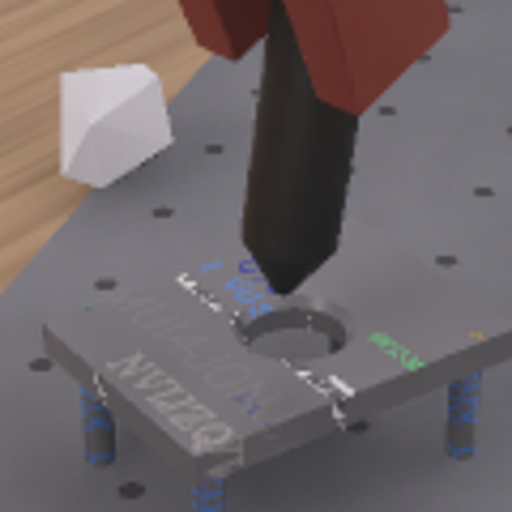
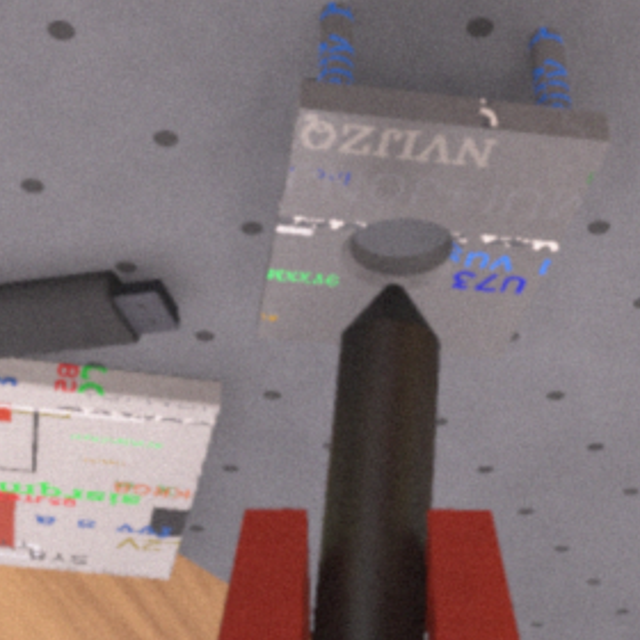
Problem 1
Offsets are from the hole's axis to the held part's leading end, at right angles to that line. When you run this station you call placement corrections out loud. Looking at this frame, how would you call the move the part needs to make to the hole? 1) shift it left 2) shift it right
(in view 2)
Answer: 2
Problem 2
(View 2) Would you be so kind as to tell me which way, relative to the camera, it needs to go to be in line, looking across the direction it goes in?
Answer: Away from the camera
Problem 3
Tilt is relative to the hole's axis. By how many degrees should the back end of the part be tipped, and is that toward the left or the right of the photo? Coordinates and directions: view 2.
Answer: 4.9°, toward the right.
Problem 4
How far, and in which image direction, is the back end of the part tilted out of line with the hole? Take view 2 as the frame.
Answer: 4.9° to the left
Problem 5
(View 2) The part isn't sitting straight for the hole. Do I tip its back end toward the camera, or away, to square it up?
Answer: Toward
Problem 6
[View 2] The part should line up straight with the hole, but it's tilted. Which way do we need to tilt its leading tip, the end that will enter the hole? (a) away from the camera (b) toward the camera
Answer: a
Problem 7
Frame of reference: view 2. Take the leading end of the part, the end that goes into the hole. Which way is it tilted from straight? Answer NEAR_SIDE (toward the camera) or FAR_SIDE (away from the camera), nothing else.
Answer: NEAR_SIDE
